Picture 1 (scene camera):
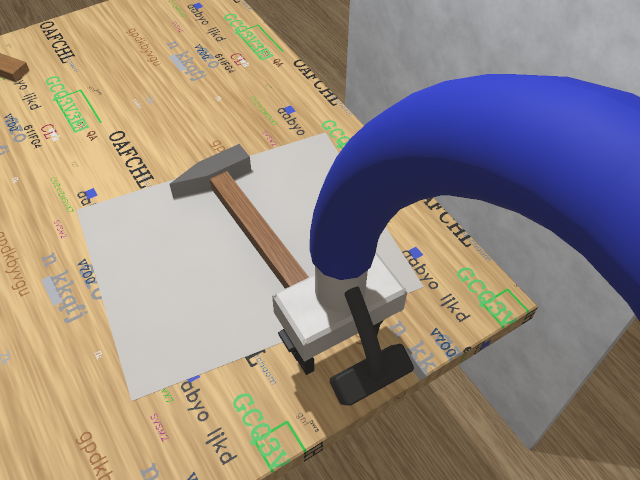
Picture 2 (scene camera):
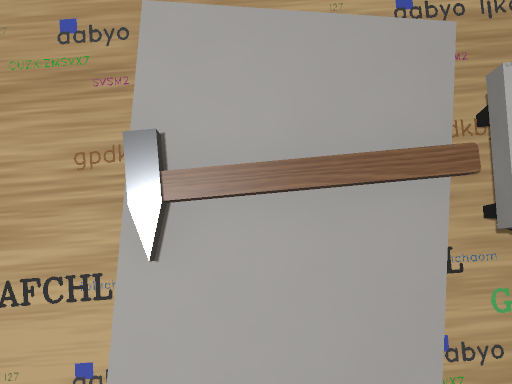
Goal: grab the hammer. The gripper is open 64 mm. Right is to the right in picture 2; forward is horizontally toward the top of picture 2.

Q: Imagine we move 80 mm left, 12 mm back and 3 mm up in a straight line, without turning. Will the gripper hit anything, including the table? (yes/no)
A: no
